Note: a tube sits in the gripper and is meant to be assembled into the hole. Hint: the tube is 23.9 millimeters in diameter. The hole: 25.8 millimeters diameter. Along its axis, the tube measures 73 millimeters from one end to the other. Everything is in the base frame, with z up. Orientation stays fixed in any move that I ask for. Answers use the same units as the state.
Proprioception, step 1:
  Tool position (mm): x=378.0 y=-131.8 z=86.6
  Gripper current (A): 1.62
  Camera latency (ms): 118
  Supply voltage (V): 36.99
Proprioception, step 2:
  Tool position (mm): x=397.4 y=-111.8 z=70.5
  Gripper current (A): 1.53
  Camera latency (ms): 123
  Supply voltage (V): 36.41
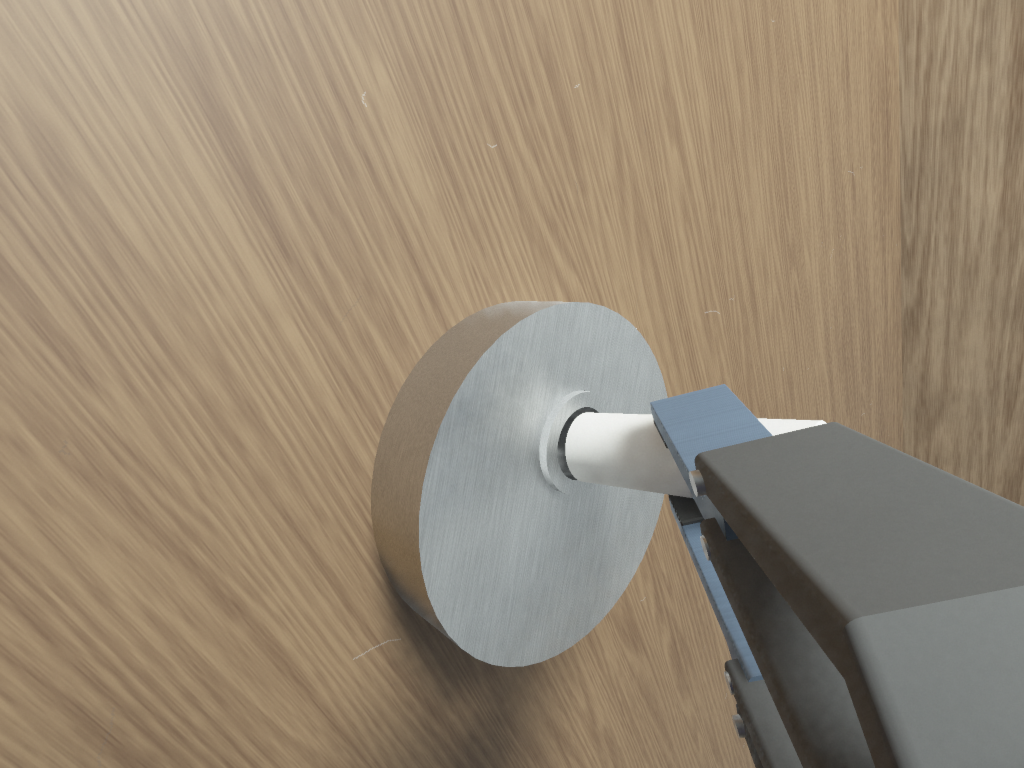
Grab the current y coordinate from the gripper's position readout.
-111.8 mm
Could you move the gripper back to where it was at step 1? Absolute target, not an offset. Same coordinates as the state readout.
x=378.0 y=-131.8 z=86.6
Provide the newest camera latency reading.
123 ms
